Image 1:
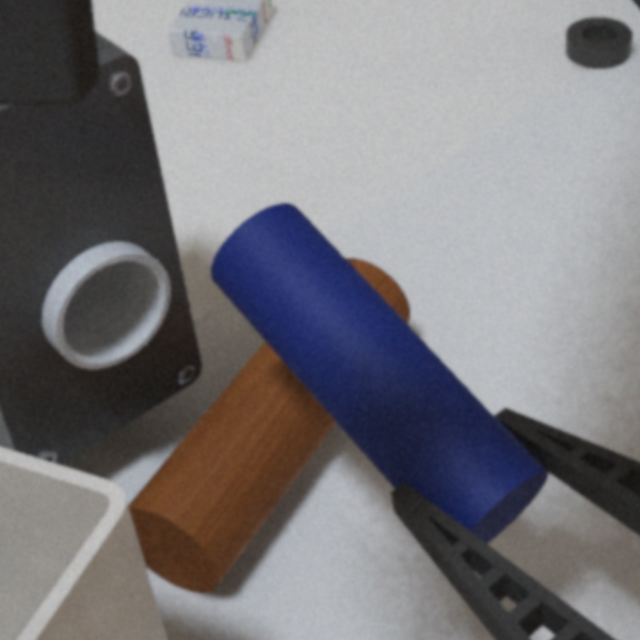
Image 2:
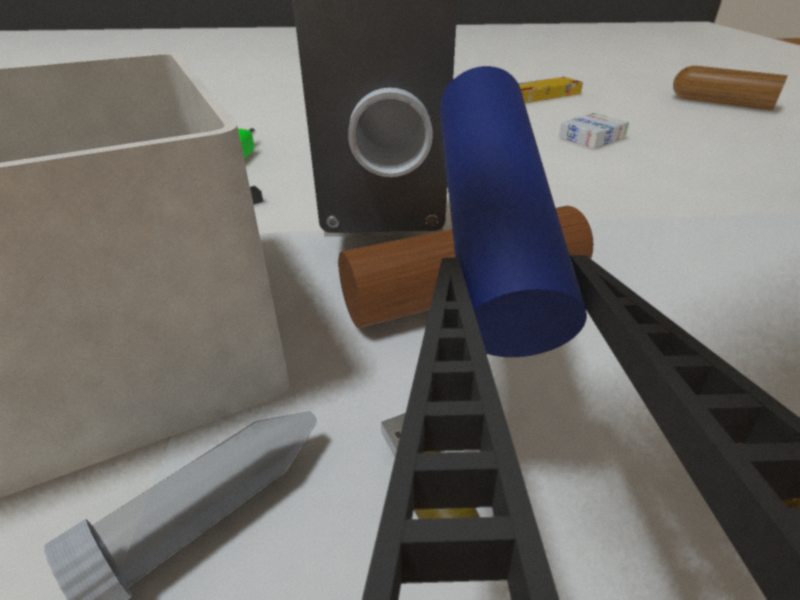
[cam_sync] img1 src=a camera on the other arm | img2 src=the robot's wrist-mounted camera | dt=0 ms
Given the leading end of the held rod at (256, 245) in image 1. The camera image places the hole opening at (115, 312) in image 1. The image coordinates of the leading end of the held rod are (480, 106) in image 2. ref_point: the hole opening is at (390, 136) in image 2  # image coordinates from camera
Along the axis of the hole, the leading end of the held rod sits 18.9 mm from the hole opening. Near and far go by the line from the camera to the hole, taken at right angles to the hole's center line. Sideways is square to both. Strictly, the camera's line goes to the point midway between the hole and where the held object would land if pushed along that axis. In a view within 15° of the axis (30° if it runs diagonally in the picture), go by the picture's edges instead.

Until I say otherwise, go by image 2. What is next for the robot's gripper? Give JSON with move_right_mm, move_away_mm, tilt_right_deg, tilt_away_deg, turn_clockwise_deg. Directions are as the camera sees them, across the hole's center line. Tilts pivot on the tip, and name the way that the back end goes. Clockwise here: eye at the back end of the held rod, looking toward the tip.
{"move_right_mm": -28.7, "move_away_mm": 6.5, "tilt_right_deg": 6, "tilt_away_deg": -15, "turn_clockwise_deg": 0}
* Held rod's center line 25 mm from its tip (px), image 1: (331, 328)
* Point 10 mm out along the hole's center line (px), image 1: (141, 335)
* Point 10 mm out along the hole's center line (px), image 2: (390, 147)
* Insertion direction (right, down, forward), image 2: [-0.03, -0.60, 0.80]
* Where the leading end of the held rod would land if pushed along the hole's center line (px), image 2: (471, 89)
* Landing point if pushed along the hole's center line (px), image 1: (203, 205)
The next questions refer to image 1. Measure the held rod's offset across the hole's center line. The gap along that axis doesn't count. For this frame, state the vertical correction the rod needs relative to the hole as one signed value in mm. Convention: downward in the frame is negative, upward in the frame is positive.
-29.5 mm
